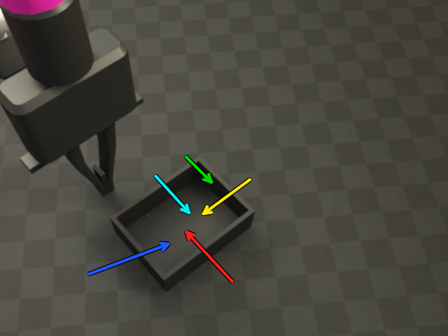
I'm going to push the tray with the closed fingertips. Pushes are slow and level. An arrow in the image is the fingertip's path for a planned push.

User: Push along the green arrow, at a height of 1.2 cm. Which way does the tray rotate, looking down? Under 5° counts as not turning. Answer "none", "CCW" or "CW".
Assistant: CW
